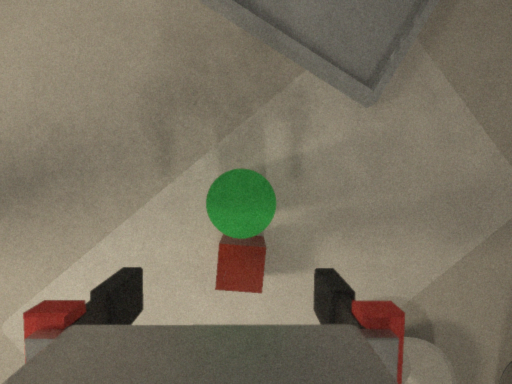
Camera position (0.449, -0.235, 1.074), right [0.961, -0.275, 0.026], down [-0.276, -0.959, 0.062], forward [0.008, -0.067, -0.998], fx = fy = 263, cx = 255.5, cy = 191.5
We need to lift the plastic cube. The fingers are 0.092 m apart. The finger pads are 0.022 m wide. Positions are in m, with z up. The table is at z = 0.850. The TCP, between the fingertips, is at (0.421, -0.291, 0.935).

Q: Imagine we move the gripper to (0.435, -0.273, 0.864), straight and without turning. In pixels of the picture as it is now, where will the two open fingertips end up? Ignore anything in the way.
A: (188, 225) and (302, 226)

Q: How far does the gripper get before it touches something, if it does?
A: About 0.064 m

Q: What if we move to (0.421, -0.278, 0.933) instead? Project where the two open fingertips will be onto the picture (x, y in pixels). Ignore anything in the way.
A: (138, 265) and (306, 266)

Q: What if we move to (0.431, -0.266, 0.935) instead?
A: (145, 240) and (317, 241)

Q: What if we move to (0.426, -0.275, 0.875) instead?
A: (174, 233) and (295, 234)

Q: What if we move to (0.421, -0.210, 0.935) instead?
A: (96, 143) and (273, 146)

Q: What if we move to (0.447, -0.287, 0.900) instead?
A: (199, 250) and (335, 251)

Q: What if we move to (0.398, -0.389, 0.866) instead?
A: (185, 371) and (296, 371)

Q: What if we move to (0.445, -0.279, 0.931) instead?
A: (182, 254) and (347, 255)

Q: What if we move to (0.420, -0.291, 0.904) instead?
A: (160, 269) and (299, 269)
